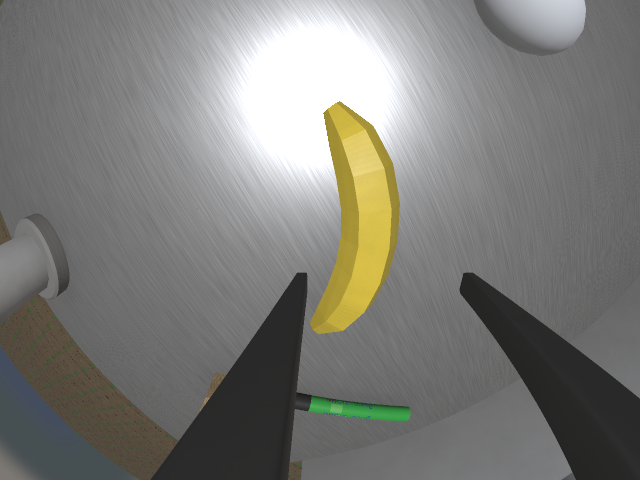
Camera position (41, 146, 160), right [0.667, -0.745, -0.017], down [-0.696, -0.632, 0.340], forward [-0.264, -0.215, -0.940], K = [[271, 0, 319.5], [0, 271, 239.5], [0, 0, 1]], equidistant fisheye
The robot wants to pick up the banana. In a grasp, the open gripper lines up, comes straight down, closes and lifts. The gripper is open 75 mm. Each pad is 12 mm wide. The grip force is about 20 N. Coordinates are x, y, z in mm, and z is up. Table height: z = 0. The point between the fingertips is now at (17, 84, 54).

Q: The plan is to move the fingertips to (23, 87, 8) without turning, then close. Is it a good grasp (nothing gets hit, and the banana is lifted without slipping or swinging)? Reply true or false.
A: true
